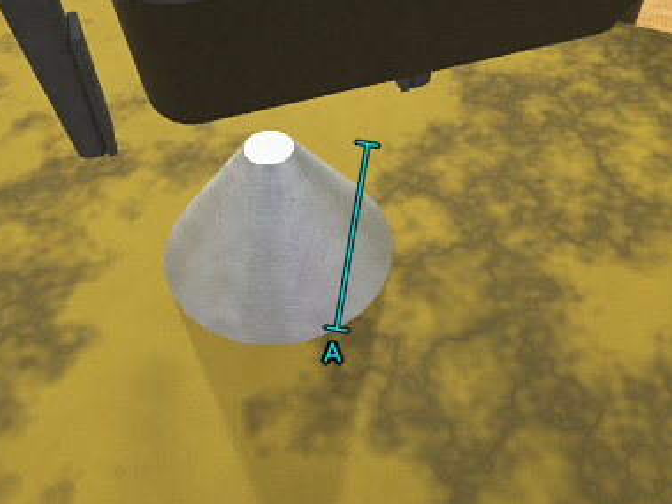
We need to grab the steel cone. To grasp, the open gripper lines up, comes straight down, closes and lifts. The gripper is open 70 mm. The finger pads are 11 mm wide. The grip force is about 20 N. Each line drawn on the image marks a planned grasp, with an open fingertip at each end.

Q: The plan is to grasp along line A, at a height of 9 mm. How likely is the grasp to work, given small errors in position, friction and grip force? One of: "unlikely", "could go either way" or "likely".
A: unlikely
